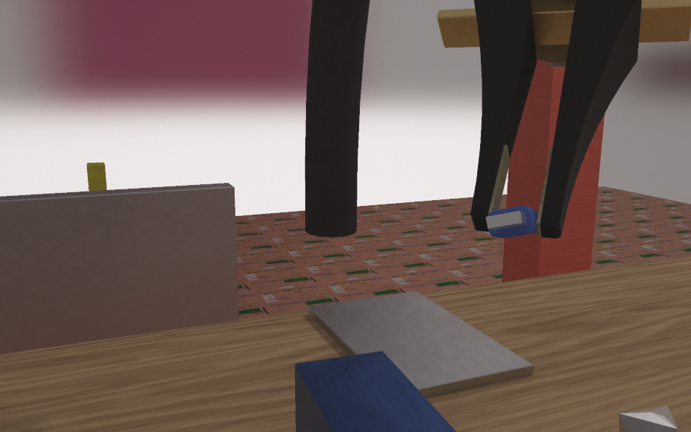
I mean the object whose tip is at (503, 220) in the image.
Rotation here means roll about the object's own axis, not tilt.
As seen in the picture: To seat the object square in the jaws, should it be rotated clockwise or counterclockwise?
clockwise
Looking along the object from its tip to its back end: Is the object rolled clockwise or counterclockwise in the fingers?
counterclockwise
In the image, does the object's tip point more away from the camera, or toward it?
toward
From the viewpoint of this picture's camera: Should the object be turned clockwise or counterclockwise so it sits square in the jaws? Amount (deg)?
clockwise, 15.4°
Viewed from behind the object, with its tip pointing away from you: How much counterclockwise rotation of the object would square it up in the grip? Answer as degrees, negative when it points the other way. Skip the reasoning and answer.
15.4
